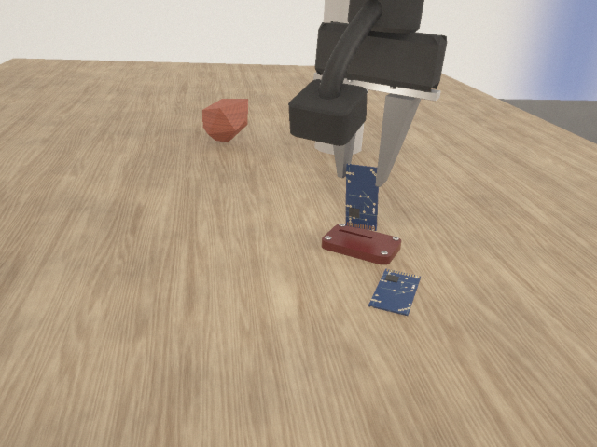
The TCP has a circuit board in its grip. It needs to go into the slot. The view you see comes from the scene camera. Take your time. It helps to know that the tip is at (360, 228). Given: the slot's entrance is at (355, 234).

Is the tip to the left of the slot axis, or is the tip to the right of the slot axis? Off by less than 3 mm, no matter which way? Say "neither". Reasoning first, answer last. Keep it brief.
Tip at (360, 228), slot at (355, 234)
Gap along the axis ≈ 6.1 mm
Pushed straight in, it lands at (360, 234)
Its miss has a component of 4.7 px to the right
Scale that way ≈ 1.17 px/mm
Offset = 4.7 / 1.17 = 4.0 mm
=> right
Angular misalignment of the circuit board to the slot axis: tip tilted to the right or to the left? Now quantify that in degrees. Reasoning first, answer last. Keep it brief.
Tip at (360, 228)
50 mm back along its center line: (362, 172)
If it were straight, that would be at (367, 172)
The difference has a component of 4.5 px to the left
At about 1.24 px/mm, that's 4.5 / 1.24 = 3.6 mm
Its top leans asin(3.6 / 50) = 4° that way, so its tip points to the right
=> right, 4°
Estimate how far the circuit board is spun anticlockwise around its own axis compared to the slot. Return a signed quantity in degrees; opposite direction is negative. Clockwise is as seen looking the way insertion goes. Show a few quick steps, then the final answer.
Across its tip, its midline runs from (345, 225) to (376, 230)
Matched to the slot, that would run from (345, 225) to (376, 231)
So it's rolled about 2° anticlockwise
=> 2
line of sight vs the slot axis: 64°
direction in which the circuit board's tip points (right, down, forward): [0.02, 0.91, 0.42]
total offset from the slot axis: 4.0 mm
